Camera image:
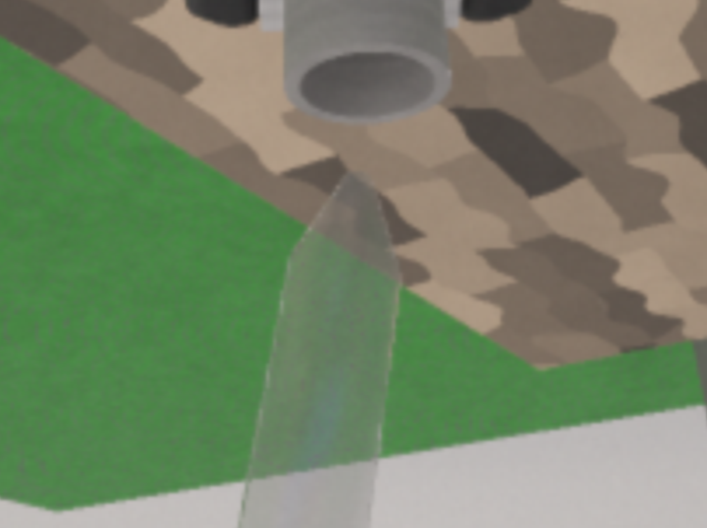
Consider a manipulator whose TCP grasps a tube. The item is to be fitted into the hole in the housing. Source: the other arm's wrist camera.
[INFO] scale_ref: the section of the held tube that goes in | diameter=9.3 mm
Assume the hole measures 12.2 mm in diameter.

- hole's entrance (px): [367, 86]
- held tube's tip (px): [359, 177]
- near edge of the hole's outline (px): [365, 51]
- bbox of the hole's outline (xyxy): [299, 51, 435, 117]
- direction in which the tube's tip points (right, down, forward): [0.17, -0.80, 0.58]
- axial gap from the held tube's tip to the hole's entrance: 8.1 mm
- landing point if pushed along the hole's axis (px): [355, 94]
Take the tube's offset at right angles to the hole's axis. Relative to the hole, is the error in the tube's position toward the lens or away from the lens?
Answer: Away from the lens
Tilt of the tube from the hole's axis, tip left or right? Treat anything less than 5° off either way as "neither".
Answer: right
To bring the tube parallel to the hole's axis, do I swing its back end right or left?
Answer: right
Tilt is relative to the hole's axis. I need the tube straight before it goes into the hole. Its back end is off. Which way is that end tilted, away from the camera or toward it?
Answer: Toward the camera.
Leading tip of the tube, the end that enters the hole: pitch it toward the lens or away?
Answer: Toward the lens
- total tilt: 11°
